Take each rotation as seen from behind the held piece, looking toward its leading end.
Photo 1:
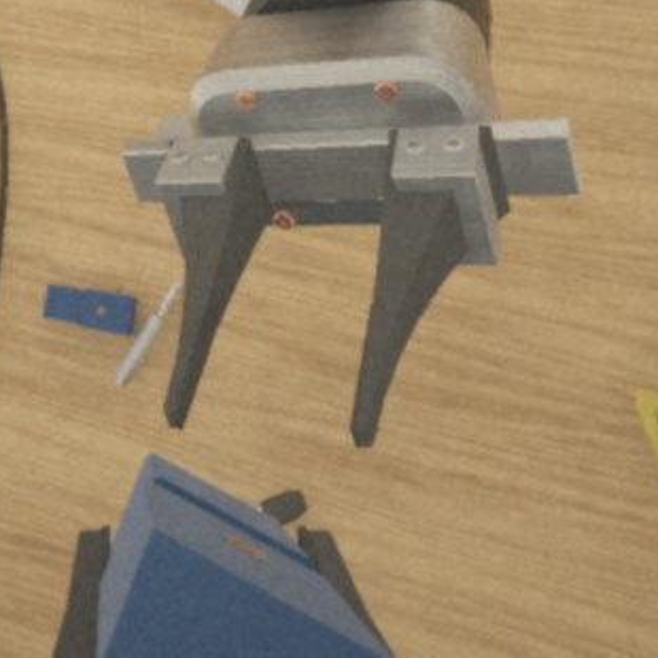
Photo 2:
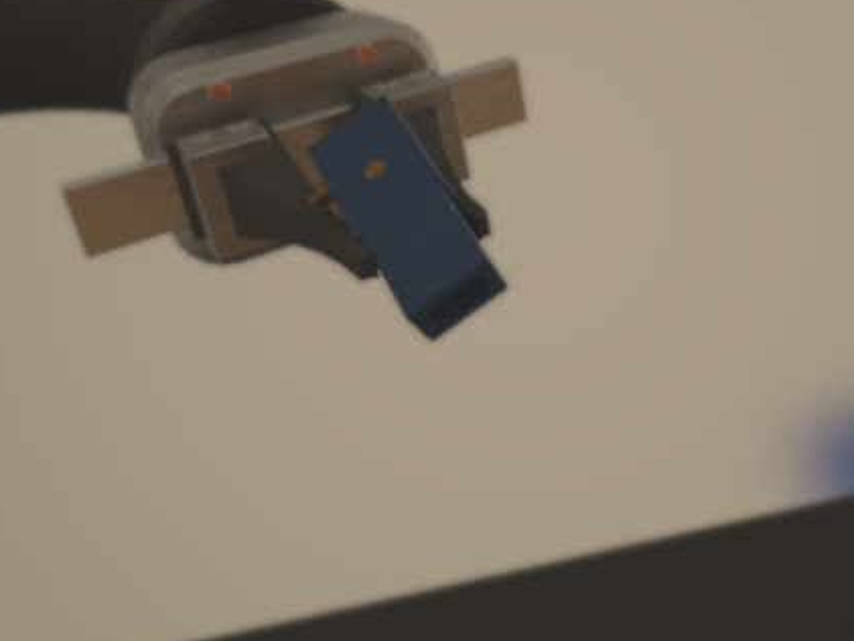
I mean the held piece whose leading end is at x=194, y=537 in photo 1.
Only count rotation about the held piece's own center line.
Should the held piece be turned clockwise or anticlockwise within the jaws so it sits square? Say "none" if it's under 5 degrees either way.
anticlockwise
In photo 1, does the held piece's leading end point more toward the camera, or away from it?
away
